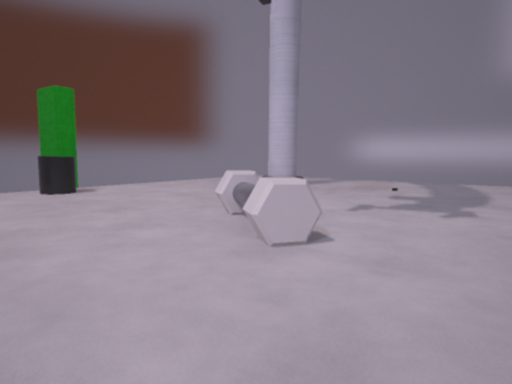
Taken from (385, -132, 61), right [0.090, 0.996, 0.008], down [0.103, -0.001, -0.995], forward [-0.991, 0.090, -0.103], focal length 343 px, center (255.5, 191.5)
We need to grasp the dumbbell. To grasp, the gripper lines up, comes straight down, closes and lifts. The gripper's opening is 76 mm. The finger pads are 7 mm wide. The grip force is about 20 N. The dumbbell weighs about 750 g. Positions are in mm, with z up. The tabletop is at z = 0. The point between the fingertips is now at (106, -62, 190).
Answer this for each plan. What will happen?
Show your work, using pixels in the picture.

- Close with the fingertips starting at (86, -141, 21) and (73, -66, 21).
Open fingertips: (215, 201) and (296, 199)
Their height above the table: 21 mm
Way in: clear.
The fingers overlap it by 13 mm from their tips.
Width at the pads: 23 mm
Once gripped, the pads press on it head-on.
Weight: about 750 g
Center of mass: (257, 199), 0 mm horizontally from the middle of where it's gripped
The pads can hold that.
Answer: It's held firmly, and lifts cleanly.
